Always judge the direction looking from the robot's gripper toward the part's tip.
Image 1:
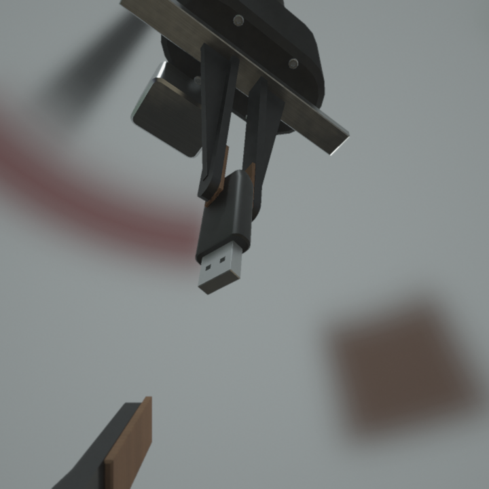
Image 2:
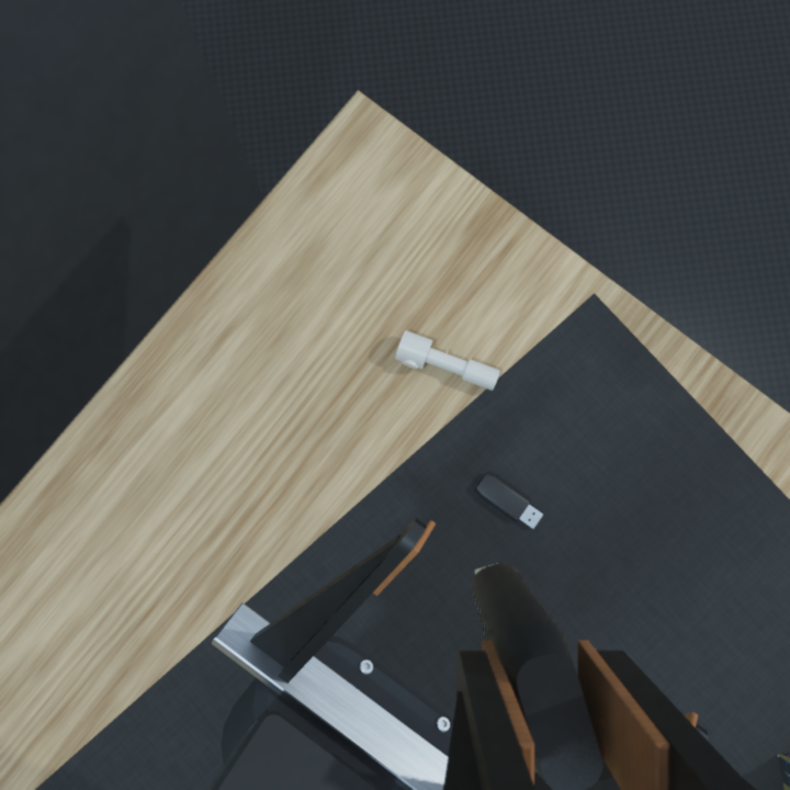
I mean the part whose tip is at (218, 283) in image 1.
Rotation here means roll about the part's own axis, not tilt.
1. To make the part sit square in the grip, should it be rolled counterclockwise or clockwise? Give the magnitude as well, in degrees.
clockwise, 16°
